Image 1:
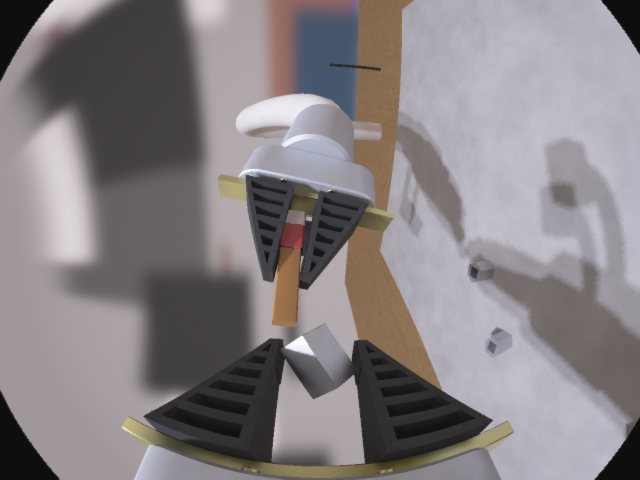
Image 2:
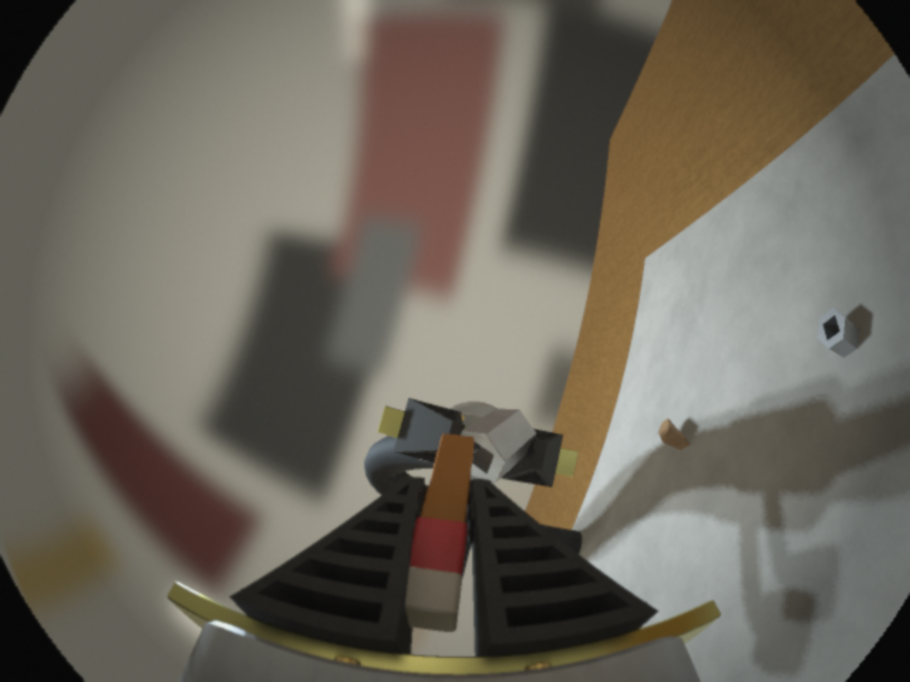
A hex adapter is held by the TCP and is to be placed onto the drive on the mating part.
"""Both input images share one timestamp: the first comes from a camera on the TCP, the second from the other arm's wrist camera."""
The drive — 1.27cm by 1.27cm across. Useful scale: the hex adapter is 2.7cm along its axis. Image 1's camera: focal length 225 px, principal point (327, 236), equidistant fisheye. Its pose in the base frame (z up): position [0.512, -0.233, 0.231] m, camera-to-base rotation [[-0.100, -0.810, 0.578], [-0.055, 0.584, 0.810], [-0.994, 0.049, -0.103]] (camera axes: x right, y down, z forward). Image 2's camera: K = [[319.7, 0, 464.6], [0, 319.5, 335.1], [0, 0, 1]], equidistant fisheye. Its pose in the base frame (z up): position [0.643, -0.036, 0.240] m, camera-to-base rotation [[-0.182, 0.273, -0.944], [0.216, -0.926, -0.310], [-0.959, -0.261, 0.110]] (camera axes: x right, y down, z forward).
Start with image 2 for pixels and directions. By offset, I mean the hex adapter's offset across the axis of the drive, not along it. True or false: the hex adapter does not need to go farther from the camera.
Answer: True
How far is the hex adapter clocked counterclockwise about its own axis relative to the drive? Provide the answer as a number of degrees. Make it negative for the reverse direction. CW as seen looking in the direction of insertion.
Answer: 10.4
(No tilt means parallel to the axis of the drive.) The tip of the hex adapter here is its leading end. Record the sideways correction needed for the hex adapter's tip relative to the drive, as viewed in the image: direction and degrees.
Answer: Right, 34.4°
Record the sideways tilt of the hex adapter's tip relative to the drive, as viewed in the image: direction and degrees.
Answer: Left, 34.4°
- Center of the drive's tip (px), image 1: (284, 323)
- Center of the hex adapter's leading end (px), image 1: (302, 337)
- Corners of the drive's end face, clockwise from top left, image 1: (271, 319), (297, 322), (295, 327), (272, 324)
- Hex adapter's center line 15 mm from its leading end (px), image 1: (320, 363)
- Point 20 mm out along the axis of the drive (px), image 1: (281, 360)
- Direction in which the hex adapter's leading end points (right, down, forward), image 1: [-0.55, -0.75, 0.37]
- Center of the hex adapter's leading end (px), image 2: (479, 456)
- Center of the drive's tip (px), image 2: (457, 447)
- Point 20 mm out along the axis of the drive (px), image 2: (462, 421)
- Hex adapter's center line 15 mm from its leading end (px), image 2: (498, 441)
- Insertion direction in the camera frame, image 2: [-0.09, 0.30, -0.95]
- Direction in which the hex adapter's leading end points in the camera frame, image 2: [-0.63, 0.21, -0.74]
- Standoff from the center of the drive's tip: 8.5 mm
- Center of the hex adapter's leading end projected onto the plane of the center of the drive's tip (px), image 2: (478, 469)
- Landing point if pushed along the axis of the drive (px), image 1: (303, 320)
